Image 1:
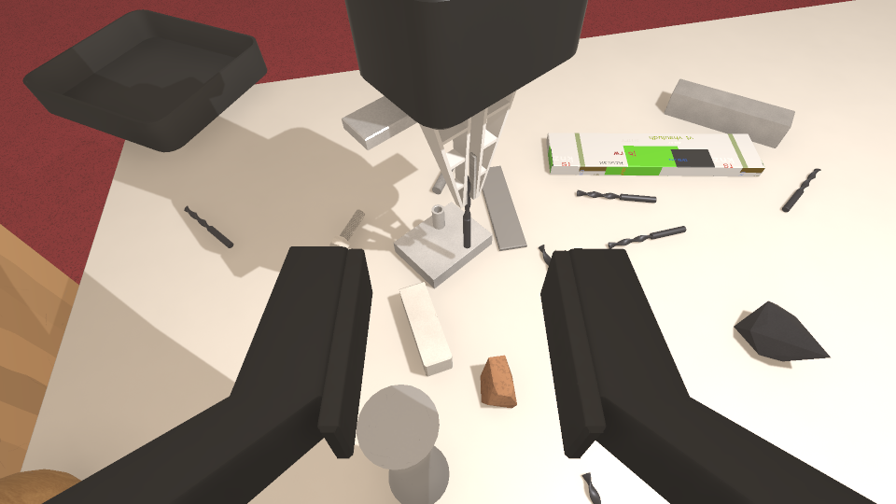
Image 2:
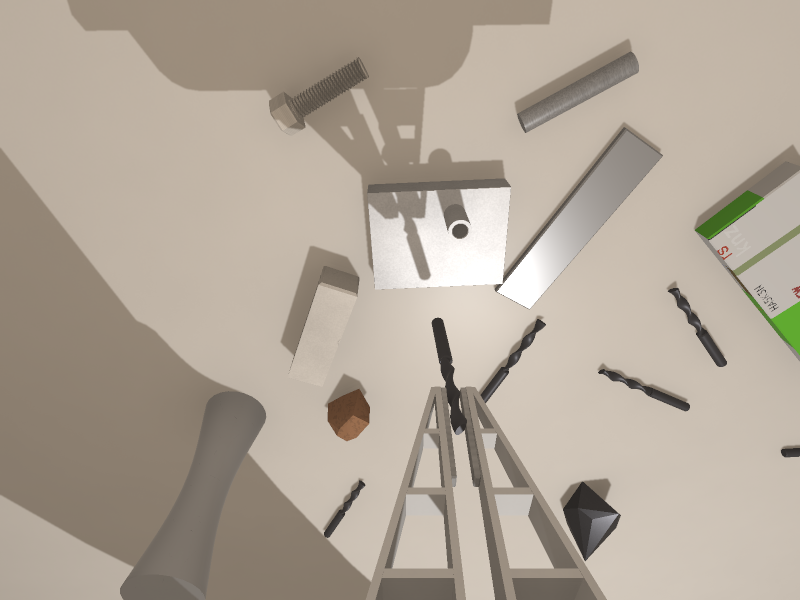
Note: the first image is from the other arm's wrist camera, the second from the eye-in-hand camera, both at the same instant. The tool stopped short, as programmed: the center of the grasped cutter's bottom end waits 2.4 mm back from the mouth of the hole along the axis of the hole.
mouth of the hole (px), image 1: [437, 209]
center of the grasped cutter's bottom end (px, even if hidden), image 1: [467, 246]
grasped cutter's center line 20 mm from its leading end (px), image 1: [467, 226]
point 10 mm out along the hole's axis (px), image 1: [437, 199]
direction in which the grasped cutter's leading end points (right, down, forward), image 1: [0.03, 0.62, 0.78]
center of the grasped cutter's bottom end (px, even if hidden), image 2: [437, 322]
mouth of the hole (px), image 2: [460, 231]
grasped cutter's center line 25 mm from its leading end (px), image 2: [445, 357]
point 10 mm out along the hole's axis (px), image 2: [463, 242]
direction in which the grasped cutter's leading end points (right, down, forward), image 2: [-0.04, -0.48, 0.87]
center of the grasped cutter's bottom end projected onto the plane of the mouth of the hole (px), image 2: [436, 319]
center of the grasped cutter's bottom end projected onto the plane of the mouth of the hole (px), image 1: [467, 248]
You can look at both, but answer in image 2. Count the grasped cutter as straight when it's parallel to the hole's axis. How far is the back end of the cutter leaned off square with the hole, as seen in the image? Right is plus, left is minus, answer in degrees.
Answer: 2°
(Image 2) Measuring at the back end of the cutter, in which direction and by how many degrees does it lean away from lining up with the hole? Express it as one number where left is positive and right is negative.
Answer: -2°
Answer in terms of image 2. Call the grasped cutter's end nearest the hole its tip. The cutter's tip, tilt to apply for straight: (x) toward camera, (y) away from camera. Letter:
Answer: x
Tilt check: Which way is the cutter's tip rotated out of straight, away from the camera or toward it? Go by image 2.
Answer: The tip is rotated 2° away from the camera.
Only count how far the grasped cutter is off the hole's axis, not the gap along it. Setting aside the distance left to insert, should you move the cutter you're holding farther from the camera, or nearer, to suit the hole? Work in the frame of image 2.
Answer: Nearer
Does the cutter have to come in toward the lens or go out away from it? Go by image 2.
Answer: in
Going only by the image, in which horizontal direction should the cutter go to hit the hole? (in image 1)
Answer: Leftward
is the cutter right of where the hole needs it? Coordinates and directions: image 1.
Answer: yes
